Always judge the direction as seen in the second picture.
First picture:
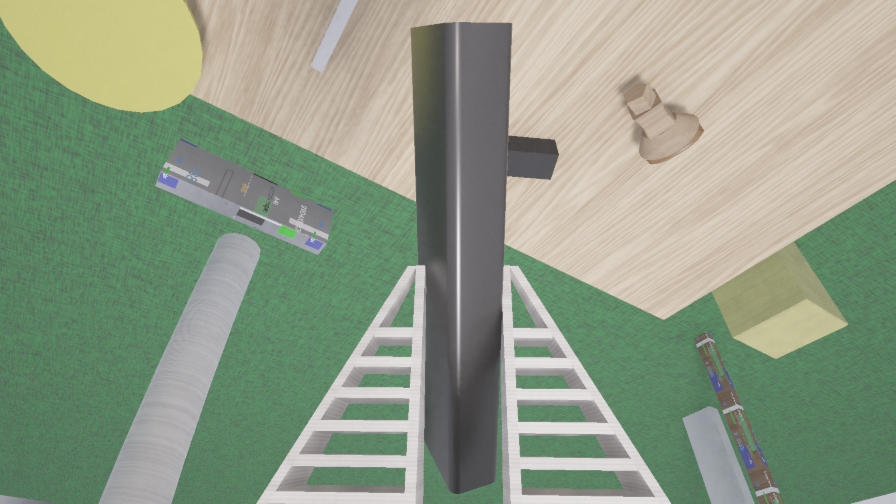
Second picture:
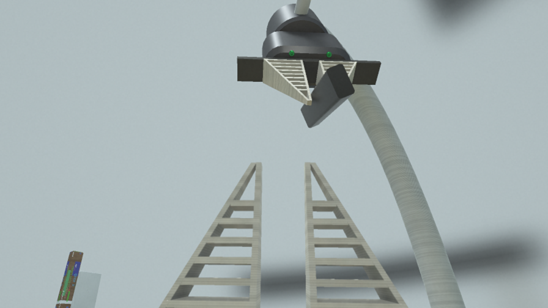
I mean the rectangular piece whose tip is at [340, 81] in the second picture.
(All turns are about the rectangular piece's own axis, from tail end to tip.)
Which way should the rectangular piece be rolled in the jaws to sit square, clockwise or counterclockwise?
Clockwise

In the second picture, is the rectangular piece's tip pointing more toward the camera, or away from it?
Toward

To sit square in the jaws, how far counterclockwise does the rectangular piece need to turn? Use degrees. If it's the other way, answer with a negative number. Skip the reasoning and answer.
-23
